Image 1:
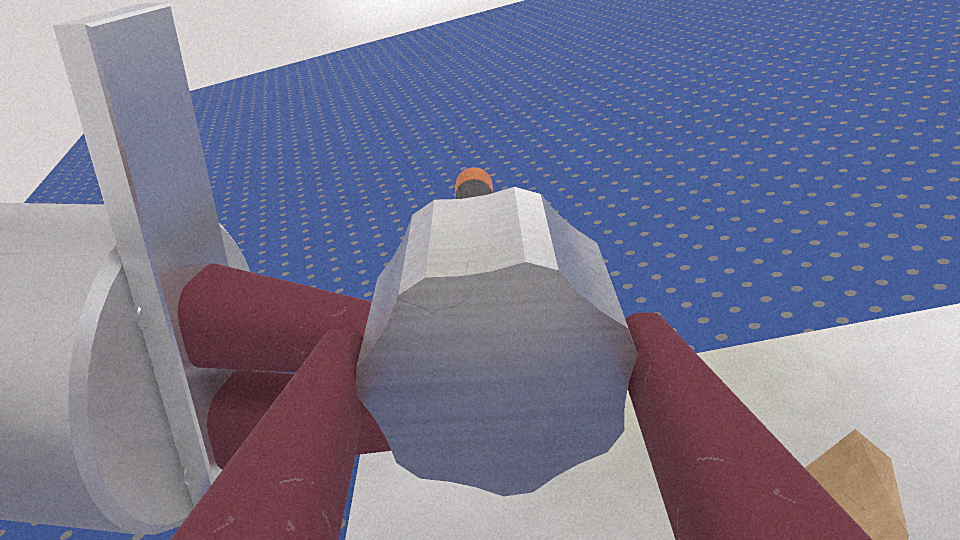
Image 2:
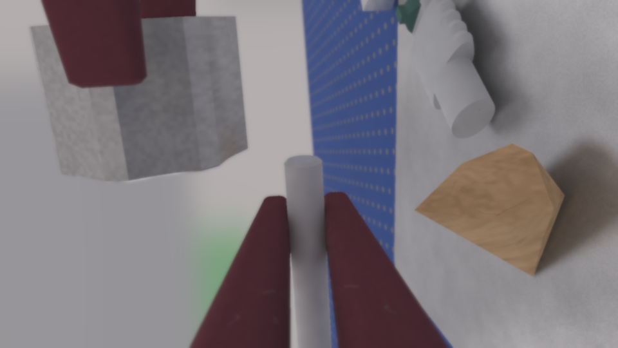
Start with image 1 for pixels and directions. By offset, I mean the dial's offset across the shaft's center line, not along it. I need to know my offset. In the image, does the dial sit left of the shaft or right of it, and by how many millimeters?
Right of it, 3 mm

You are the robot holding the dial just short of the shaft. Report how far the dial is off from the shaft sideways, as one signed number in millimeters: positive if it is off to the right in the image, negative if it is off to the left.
+3 mm

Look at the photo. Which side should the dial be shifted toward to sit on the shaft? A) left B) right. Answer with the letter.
A

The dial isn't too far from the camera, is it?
No, it isn't.

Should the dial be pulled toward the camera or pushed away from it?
pushed

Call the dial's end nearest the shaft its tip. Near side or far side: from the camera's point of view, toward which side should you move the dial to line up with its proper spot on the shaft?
Far side
